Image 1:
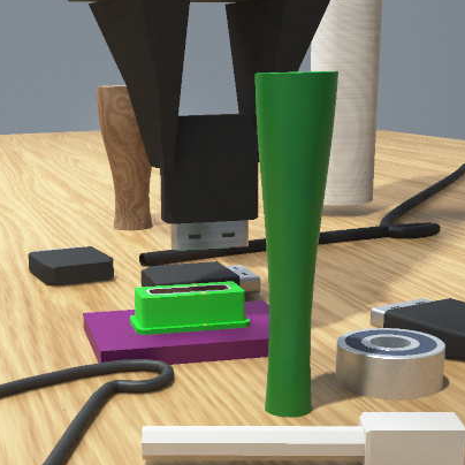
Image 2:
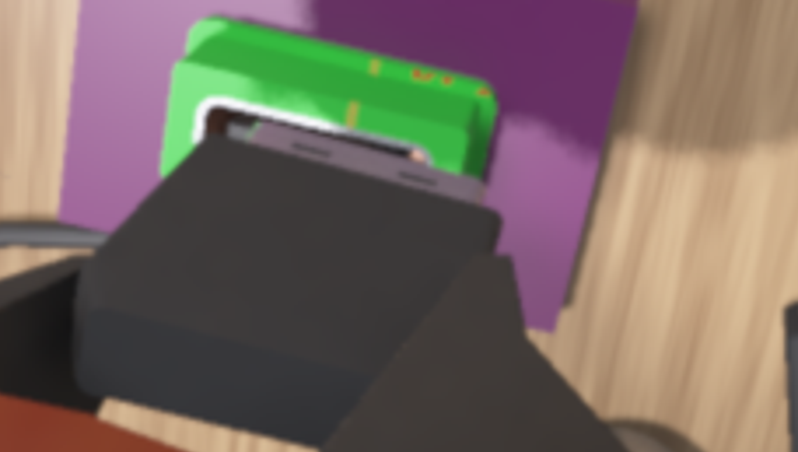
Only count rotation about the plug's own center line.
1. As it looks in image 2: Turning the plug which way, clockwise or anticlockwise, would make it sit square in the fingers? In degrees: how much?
17° anticlockwise

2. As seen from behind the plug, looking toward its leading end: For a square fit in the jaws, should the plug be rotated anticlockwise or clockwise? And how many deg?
17° anticlockwise

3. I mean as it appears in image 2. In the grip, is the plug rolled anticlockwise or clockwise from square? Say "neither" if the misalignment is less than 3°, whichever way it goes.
Clockwise
